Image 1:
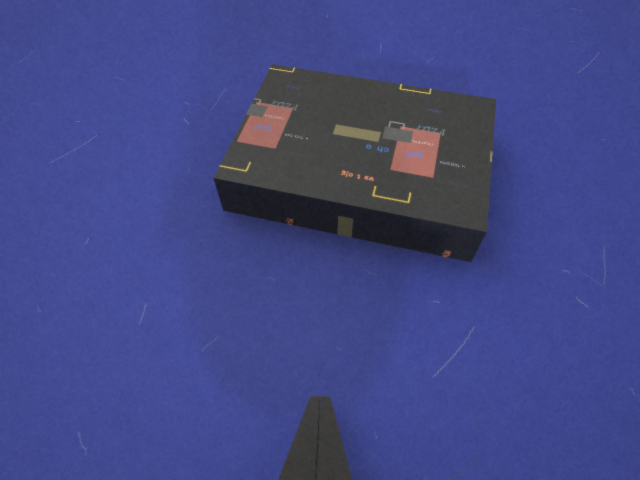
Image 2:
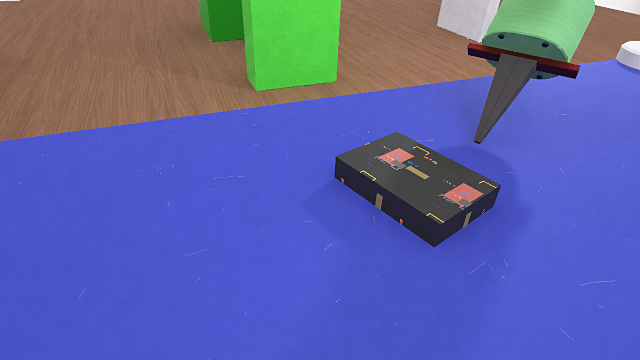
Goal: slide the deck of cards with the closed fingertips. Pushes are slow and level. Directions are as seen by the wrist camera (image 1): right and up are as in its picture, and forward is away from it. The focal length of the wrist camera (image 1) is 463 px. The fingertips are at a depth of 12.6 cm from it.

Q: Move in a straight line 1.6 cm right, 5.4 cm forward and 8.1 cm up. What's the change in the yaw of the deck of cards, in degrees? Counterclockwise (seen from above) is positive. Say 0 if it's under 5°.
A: 0

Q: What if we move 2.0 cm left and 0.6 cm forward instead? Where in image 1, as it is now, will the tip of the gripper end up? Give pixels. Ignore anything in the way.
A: (250, 394)

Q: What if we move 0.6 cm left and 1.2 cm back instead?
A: (297, 418)

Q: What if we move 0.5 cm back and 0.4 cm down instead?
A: (320, 424)
